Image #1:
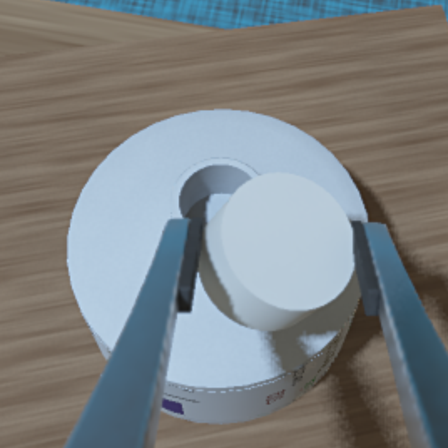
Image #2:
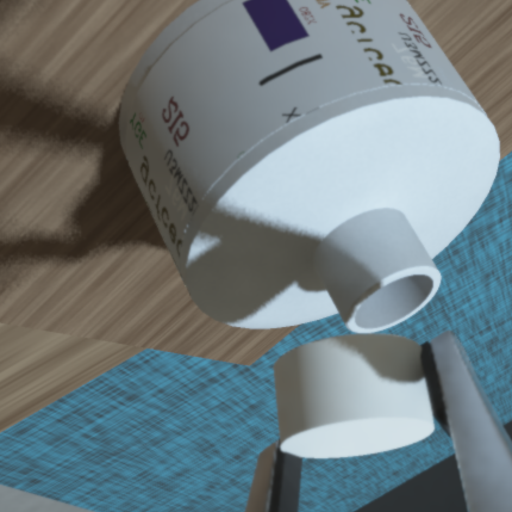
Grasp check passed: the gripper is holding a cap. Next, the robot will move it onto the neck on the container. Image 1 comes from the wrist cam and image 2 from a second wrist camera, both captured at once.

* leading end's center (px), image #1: (261, 264)
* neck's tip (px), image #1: (219, 200)
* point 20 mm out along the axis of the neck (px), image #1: (217, 151)
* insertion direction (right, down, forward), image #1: [-0.09, 0.48, 0.87]
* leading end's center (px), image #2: (348, 359)
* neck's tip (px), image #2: (394, 302)
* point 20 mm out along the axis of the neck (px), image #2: (446, 392)
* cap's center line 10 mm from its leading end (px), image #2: (355, 419)
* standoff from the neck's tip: 12.4 mm
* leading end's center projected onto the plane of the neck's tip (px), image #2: (316, 298)
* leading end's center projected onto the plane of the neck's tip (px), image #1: (259, 288)

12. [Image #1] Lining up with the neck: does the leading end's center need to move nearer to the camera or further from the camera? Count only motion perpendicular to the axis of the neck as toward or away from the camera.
further

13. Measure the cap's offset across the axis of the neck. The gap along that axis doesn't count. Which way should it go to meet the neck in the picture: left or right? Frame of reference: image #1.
Left

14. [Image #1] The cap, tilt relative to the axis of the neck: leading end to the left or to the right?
left

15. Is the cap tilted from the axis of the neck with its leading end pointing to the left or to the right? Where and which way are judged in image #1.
left

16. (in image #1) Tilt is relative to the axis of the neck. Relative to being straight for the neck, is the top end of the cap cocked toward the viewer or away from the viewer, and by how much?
Toward the viewer, 2°

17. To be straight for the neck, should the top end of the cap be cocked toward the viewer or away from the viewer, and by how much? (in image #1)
Away from the viewer, 2°

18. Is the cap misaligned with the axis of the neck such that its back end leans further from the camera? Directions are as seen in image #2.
yes

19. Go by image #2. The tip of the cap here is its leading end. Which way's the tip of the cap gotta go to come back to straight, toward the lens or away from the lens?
Away
